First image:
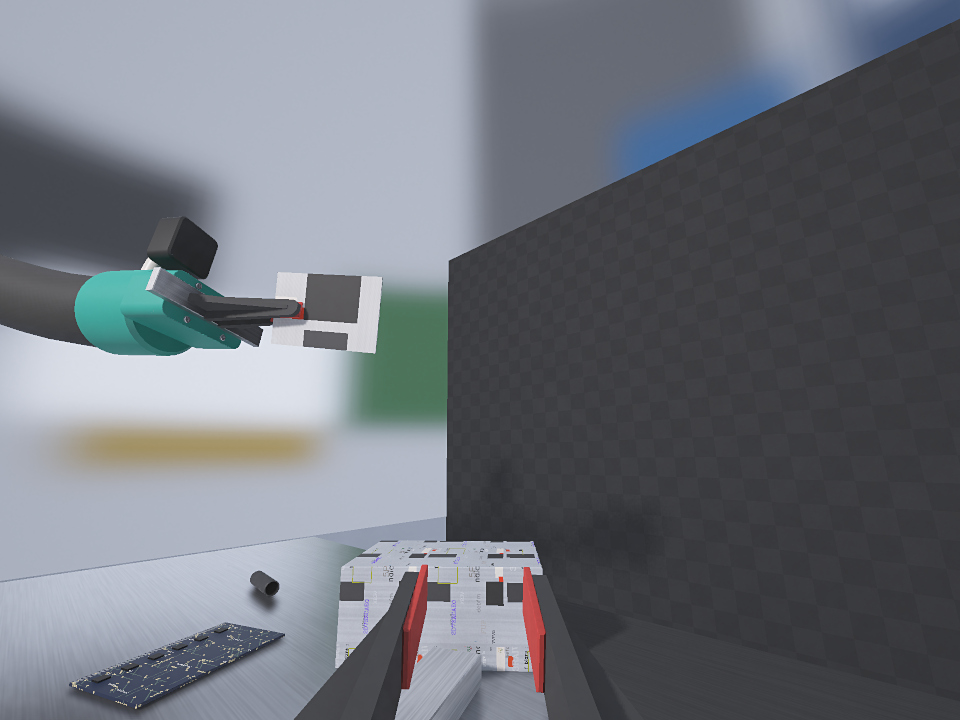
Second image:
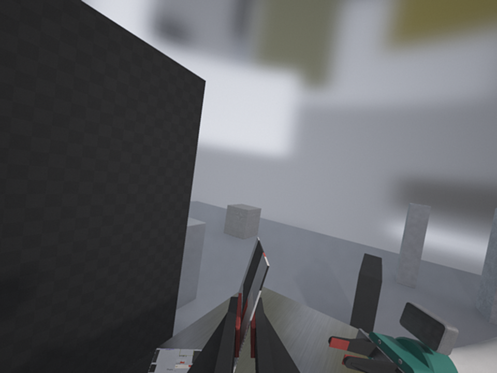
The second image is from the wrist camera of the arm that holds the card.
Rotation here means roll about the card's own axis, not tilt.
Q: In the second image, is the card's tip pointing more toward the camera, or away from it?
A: away
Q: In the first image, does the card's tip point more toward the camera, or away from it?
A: toward
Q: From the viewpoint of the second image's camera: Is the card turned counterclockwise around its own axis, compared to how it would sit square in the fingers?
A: no
